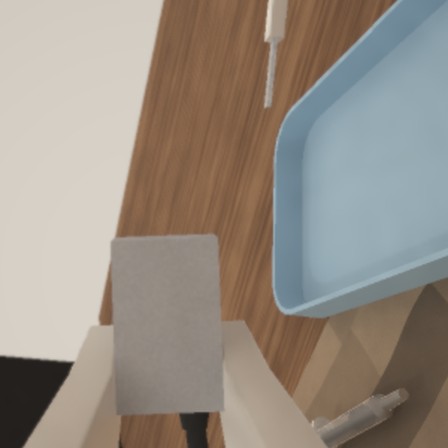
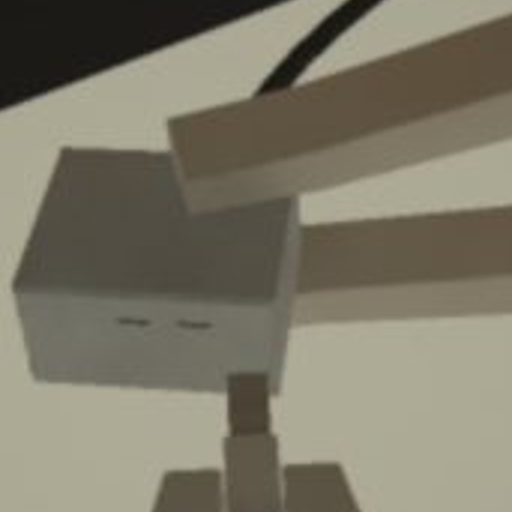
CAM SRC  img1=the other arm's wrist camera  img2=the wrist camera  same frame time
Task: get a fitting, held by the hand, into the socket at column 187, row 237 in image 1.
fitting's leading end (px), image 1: (267, 107)
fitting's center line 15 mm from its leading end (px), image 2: (251, 456)
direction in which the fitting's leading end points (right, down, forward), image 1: [-0.08, 0.98, 0.16]
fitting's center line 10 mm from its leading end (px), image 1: (272, 54)
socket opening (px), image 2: (193, 325)
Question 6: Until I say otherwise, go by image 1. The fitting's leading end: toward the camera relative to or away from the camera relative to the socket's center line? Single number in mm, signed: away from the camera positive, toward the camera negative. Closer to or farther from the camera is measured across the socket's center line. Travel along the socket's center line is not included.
-10
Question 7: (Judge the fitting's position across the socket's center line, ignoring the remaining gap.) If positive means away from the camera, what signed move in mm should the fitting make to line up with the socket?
+10 mm
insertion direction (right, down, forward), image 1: [0.04, 1.00, 0.00]
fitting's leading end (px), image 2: (247, 374)
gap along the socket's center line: 24 mm
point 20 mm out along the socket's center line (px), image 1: (184, 144)
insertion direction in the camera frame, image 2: [0.13, -0.70, 0.70]
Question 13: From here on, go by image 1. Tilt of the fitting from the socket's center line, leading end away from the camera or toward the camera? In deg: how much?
9° away
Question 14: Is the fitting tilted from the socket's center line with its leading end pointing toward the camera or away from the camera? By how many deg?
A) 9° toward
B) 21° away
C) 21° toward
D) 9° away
D
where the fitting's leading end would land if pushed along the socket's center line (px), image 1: (271, 231)
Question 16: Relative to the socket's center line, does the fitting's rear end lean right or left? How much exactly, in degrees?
7° right
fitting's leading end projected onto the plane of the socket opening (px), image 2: (268, 248)
